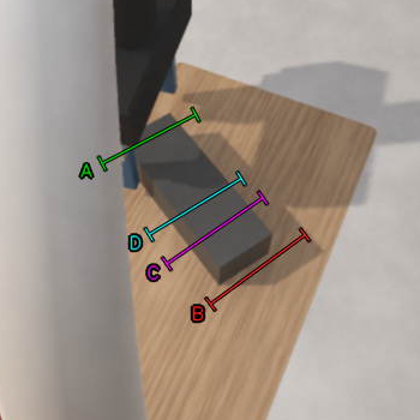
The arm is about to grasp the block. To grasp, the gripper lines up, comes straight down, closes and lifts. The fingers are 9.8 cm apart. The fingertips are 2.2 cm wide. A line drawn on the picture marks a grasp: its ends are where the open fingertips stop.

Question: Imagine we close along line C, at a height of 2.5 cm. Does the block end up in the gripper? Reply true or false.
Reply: true
